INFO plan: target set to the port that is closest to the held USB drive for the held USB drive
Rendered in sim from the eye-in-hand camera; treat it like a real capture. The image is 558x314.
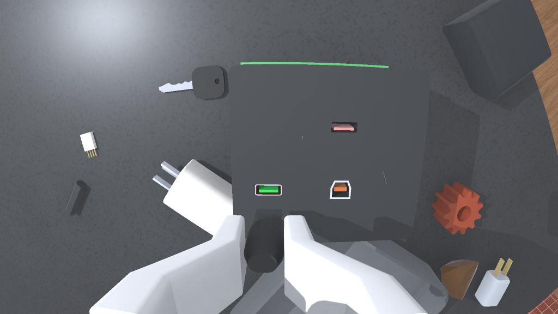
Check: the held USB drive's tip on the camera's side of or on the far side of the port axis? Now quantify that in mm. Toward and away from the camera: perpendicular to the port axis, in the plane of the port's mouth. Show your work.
Tip at (269, 213), port at (268, 190)
Gap along the axis ≈ 15.8 mm
Pushed straight in, it lands at (270, 199)
Its miss has a component of 9.7 px away from the camera
Scale that way ≈ 1.87 px/mm
Offset = 9.7 / 1.87 = 5.2 mm
Answer: 5.2 mm to the far side
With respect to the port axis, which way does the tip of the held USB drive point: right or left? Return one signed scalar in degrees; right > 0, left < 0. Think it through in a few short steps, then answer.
Tip at (269, 213)
30 mm back along its center line: (264, 247)
If it were straight, that would be at (266, 248)
The difference has a component of 1.8 px left
At about 2.74 px/mm, that's 1.8 / 2.74 = 0.7 mm
Its tail end leans asin(0.7 / 30) = 1° that way, so its tip points right
Answer: 1
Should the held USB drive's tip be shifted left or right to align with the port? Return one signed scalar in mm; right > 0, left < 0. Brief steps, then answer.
Tip at (269, 213), port at (268, 190)
Gap along the axis ≈ 15.8 mm
Pushed straight in, it lands at (270, 199)
Its miss has a component of 2.4 px right
Scale that way ≈ 2.03 px/mm
Offset = 2.4 / 2.03 = 1.2 mm
Answer: -1.2
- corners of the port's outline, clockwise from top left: (255, 185), (280, 185), (280, 194), (256, 194)
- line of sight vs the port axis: 21°
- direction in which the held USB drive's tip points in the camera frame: [0.03, -0.26, 0.97]
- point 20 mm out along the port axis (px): (266, 206)
